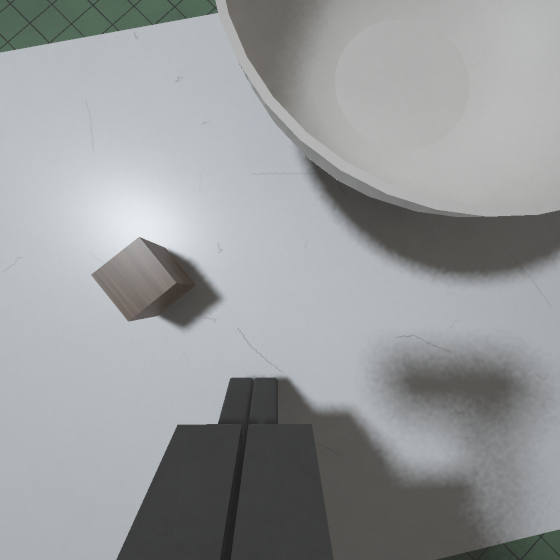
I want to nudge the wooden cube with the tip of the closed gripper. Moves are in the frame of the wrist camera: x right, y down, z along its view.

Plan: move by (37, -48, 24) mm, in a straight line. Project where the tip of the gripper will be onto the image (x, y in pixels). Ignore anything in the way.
(325, 283)

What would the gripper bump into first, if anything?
The table

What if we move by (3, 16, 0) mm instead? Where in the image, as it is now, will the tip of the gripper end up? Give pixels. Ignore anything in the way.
(260, 421)

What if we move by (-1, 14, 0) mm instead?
(252, 416)
